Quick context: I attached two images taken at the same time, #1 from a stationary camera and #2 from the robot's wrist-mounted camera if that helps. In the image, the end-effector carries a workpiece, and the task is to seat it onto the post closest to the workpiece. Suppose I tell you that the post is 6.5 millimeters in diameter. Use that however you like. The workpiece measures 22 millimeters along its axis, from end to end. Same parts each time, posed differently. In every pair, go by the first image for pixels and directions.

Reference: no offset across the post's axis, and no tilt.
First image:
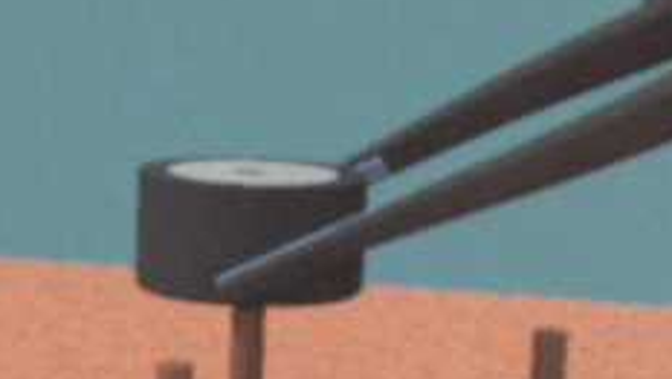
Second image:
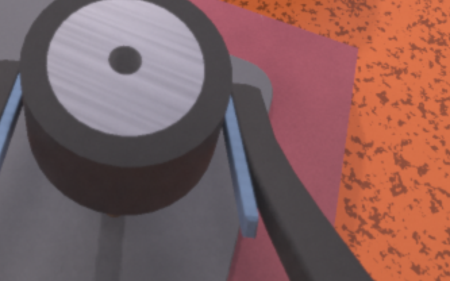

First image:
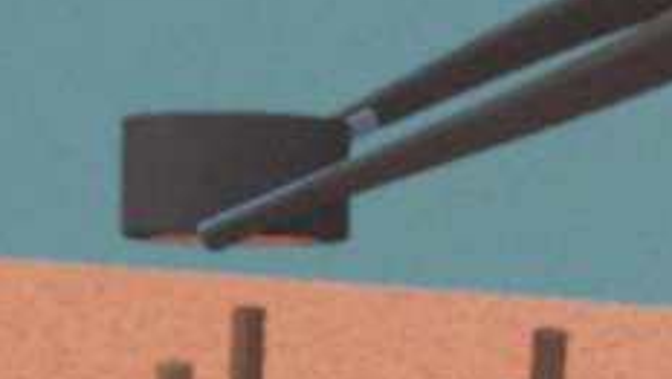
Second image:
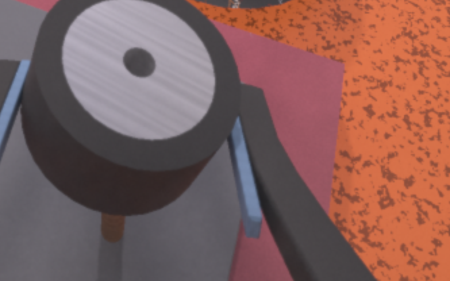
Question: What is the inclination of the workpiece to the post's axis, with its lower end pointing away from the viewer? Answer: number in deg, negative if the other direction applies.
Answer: -12
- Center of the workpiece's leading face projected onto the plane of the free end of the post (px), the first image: (232, 308)
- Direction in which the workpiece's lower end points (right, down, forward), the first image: [-0.02, 1.00, 0.00]

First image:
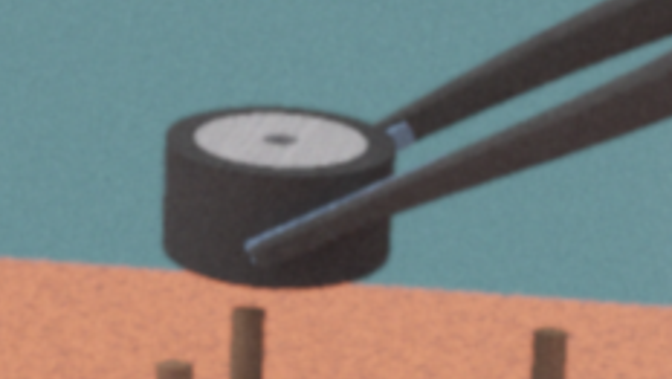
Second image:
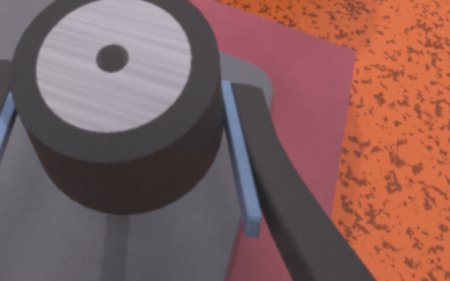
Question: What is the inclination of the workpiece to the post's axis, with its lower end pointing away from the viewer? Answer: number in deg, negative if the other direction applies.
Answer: 10
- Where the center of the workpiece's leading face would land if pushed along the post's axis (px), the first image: (273, 308)
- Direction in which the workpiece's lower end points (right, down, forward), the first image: [-0.06, 0.93, 0.37]

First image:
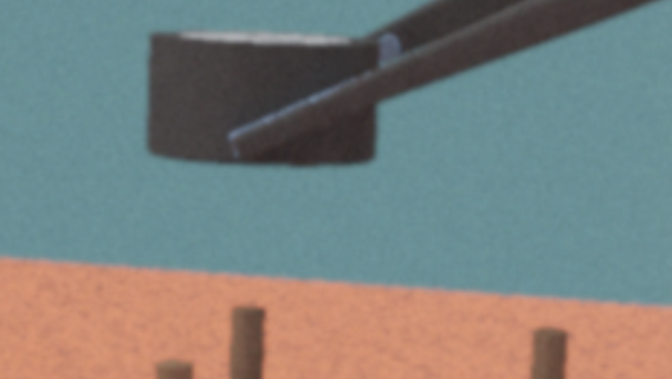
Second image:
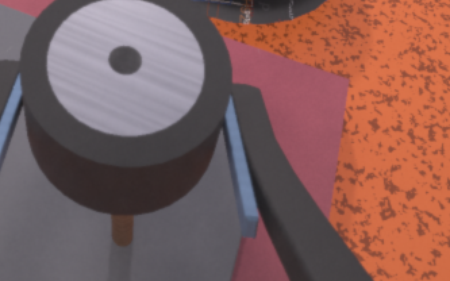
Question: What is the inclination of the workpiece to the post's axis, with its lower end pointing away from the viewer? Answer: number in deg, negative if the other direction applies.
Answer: -2
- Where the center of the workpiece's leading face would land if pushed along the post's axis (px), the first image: (256, 307)
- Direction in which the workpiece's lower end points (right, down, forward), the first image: [-0.04, 0.99, 0.15]

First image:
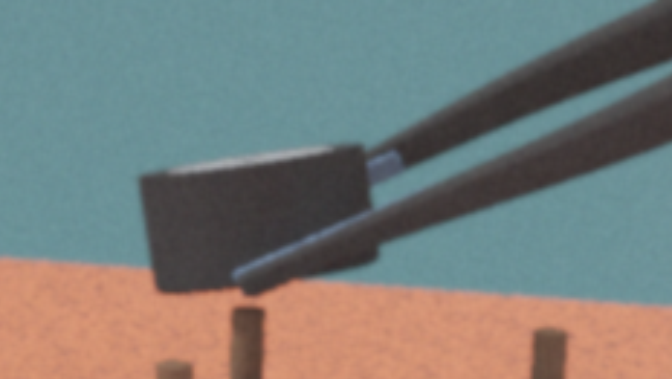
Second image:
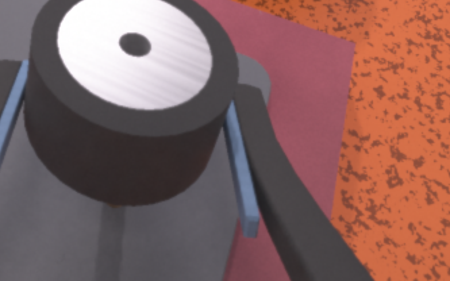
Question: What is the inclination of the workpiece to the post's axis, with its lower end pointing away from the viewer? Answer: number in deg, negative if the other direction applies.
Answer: -5
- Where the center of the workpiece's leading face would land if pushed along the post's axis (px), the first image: (266, 308)
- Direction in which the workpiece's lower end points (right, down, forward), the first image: [0.14, 0.98, 0.12]
